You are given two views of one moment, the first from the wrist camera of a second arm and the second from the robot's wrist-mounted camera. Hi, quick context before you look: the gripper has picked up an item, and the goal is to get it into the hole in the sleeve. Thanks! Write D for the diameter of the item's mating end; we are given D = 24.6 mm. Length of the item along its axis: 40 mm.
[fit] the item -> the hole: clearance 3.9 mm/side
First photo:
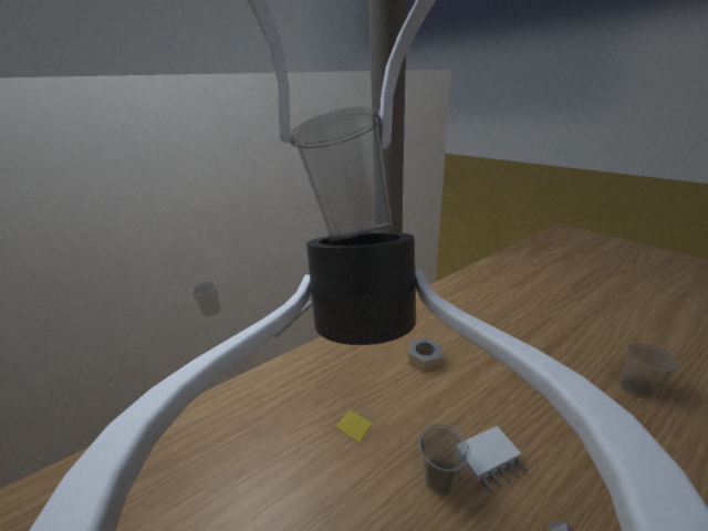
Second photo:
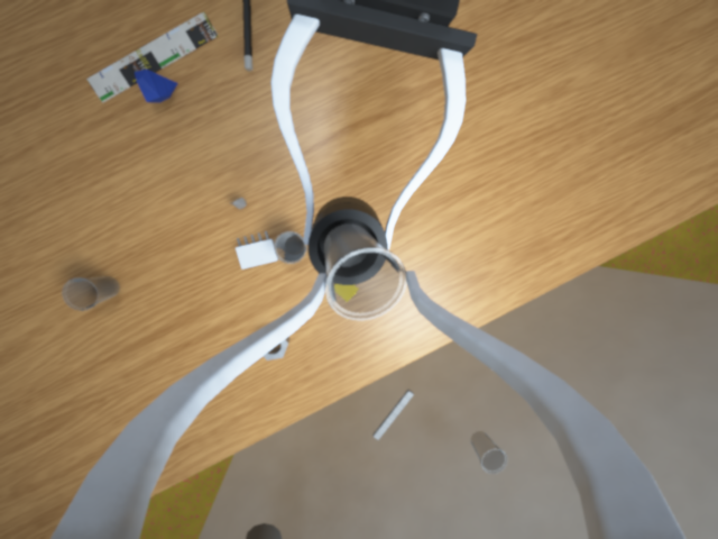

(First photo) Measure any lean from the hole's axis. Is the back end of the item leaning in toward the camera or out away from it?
away
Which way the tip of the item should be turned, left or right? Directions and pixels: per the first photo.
It should be turned to the left.
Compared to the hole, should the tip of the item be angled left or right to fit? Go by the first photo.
Left.
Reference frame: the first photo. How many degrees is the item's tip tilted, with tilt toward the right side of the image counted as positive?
11°
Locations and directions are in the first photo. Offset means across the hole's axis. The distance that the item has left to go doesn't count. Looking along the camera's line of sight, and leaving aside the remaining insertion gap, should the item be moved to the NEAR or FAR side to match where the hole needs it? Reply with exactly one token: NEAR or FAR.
FAR
